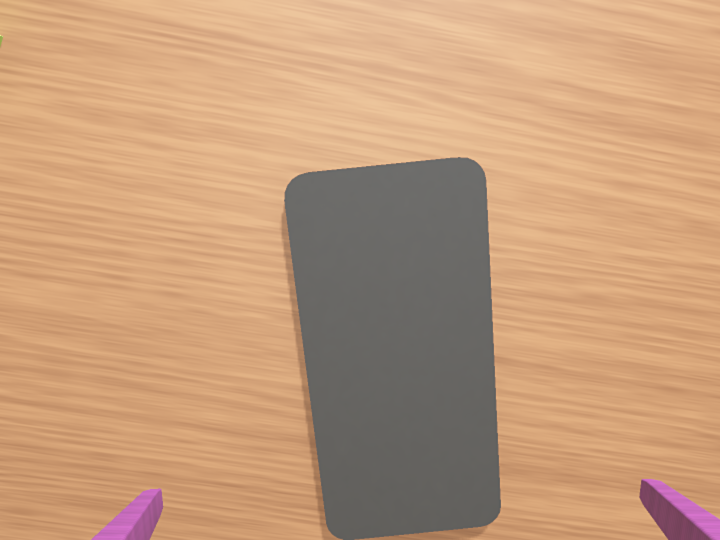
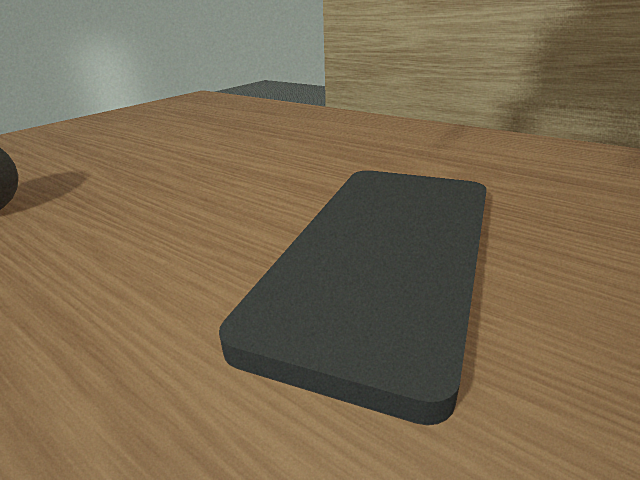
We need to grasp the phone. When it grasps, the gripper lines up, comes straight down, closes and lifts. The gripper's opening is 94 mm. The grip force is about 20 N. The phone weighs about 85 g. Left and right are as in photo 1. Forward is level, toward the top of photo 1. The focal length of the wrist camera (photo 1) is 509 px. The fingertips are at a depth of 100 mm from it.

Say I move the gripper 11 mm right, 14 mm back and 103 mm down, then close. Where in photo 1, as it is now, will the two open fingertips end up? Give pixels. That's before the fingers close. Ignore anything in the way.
[284, 360] and [518, 357]

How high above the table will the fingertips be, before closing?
6 mm

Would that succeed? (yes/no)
yes

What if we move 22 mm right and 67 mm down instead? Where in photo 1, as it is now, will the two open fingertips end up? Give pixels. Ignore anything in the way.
[303, 363] and [591, 359]

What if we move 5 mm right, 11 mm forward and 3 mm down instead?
[190, 437] and [664, 429]

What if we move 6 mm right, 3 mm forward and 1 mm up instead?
[190, 488] and [674, 478]

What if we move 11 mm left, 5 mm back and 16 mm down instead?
[139, 472] and [549, 464]

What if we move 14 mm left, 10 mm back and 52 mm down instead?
[180, 416] and [494, 410]
